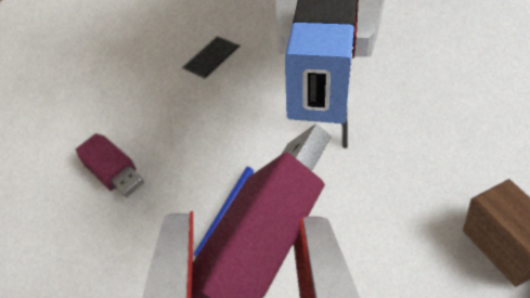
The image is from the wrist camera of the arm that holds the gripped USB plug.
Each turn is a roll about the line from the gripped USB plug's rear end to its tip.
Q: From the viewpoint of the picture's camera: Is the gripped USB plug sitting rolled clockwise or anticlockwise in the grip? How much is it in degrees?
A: Clockwise, 24°
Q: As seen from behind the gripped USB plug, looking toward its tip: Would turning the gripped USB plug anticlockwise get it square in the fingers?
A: Yes
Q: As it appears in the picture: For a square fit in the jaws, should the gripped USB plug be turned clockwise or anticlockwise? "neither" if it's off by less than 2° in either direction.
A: Anticlockwise
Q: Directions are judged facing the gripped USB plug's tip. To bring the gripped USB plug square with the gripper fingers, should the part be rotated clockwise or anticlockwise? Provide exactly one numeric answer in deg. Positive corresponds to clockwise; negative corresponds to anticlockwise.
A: +24
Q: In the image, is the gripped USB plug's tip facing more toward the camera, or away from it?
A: Away
